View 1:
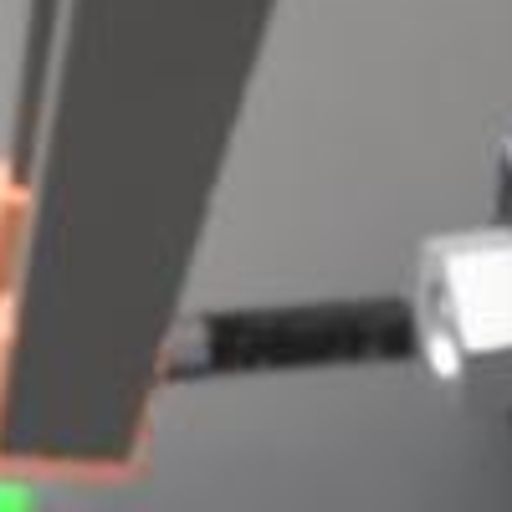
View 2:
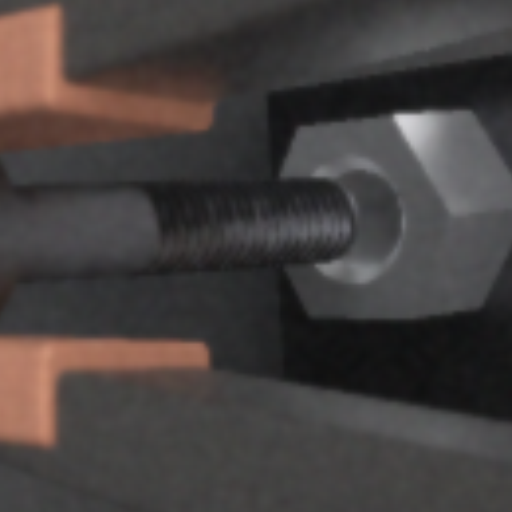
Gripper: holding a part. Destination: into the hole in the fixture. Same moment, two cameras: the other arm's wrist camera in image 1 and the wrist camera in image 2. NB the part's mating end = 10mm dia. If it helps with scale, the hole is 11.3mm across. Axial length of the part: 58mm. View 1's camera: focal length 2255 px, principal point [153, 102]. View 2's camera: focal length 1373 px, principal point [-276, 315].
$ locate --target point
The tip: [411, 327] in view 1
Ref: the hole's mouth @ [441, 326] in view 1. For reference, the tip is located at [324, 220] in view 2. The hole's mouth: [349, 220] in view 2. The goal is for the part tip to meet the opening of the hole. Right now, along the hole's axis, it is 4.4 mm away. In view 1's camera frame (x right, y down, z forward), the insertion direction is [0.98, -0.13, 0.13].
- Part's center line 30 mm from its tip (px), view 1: [201, 345]
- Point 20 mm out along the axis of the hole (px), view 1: [303, 346]
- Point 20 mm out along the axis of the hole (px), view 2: [216, 235]
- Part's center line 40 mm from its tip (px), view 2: [43, 232]
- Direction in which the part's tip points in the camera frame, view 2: [0.89, -0.06, 0.45]
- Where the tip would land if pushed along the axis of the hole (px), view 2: [352, 217]
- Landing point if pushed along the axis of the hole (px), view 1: [441, 322]
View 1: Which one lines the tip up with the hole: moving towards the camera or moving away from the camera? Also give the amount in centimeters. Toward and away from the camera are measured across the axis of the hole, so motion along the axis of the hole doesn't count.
Away, 0.01 cm
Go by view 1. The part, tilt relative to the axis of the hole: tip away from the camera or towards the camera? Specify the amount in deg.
Towards, 1°
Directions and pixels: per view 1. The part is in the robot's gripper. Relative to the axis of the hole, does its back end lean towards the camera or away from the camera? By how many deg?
Away, 1°
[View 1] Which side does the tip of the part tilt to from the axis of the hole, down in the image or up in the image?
Down
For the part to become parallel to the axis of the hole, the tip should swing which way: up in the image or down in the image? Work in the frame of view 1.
Up
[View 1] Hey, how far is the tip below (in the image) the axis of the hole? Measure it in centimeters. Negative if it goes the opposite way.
-0.05
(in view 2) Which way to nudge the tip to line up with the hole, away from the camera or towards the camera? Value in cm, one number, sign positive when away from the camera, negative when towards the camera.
0.05
